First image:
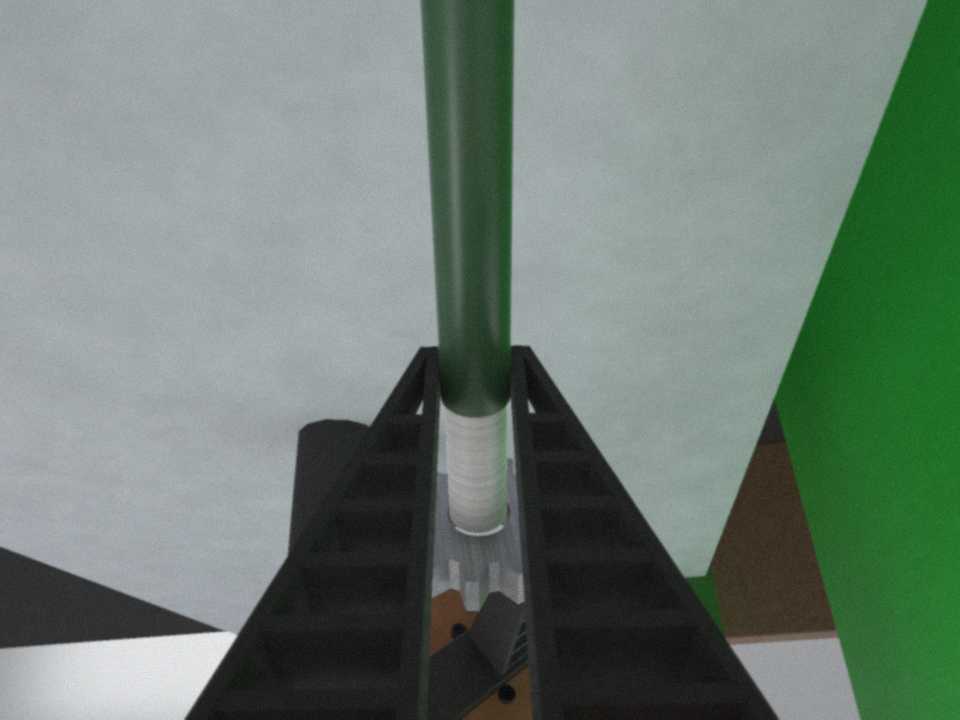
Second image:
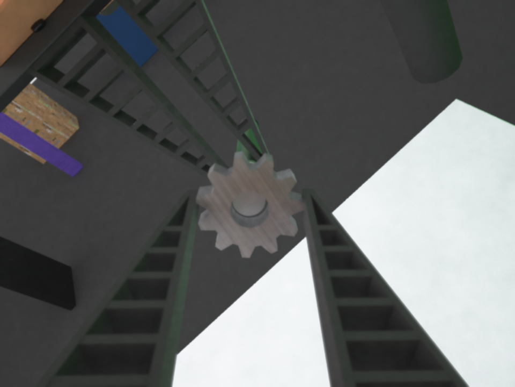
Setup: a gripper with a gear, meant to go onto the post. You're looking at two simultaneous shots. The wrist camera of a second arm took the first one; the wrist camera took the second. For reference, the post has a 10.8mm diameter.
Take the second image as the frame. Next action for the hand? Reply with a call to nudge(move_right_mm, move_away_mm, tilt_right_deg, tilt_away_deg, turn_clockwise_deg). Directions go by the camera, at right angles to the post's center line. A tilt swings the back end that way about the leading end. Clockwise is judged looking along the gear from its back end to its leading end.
nudge(-0.3, 0.1, 0, 0, 0)
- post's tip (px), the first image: (477, 511)
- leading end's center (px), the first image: (479, 512)
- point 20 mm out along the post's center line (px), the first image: (479, 582)
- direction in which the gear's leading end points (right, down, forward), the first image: [-0.01, -0.84, -0.55]
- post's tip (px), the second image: (248, 200)
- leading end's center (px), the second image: (249, 200)
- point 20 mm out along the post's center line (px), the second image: (248, 227)
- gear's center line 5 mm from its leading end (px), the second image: (249, 206)
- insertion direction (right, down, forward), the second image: [-0.02, -0.35, 0.93]
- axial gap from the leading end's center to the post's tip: 0.2 mm
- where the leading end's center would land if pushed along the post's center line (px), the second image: (249, 200)
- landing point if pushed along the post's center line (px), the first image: (479, 511)
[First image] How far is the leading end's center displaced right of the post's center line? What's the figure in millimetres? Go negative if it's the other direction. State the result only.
0.2
